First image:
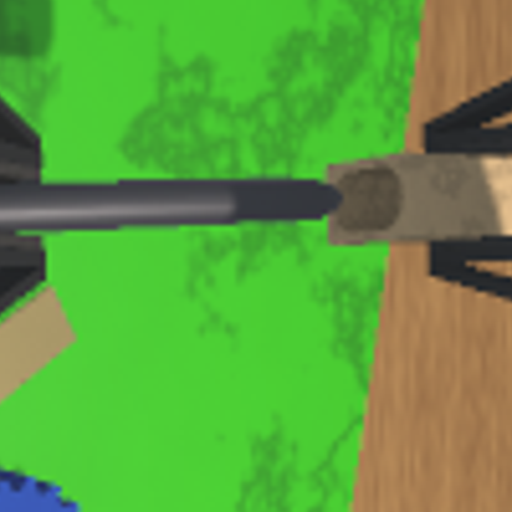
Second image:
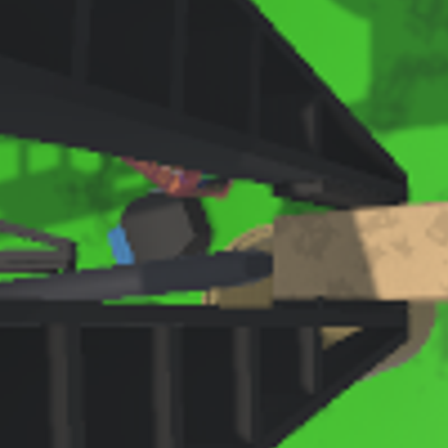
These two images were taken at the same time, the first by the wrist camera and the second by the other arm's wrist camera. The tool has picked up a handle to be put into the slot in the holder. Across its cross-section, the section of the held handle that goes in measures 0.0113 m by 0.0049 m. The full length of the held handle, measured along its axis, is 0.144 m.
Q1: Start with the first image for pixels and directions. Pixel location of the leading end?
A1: (324, 197)

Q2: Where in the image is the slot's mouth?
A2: (366, 200)

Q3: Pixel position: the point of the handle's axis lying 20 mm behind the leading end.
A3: (188, 202)

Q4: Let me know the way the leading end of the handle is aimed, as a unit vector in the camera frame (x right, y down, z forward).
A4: [0.77, -0.05, 0.63]

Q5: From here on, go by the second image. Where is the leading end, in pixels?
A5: (260, 265)

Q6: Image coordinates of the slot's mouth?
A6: (316, 262)

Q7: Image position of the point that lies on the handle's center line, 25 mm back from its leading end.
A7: (133, 279)

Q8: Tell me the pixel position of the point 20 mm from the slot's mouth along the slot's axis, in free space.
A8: (207, 270)

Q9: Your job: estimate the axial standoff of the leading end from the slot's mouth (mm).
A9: 8.2

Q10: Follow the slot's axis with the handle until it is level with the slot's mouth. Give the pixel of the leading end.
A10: (307, 261)

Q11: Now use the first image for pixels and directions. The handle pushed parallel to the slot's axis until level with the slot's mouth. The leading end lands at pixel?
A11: (375, 198)

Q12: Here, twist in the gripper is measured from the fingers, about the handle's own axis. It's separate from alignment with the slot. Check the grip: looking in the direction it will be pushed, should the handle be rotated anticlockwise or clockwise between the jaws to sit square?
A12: It should be rotated anticlockwise between the jaws.

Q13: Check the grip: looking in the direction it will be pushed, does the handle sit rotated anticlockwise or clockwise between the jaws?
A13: It sits rotated clockwise between the jaws.

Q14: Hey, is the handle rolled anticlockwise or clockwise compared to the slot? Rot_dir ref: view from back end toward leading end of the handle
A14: clockwise

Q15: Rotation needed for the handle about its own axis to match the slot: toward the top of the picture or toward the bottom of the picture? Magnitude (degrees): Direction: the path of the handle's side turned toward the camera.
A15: 8° up

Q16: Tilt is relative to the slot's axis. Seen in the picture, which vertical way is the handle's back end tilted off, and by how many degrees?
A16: Down, 2°

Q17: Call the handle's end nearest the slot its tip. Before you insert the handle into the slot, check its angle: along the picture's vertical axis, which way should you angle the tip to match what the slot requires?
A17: Down

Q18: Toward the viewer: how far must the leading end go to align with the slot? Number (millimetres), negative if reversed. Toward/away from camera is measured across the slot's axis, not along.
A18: -1.8

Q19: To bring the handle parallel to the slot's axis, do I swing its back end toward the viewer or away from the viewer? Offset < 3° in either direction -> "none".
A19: none
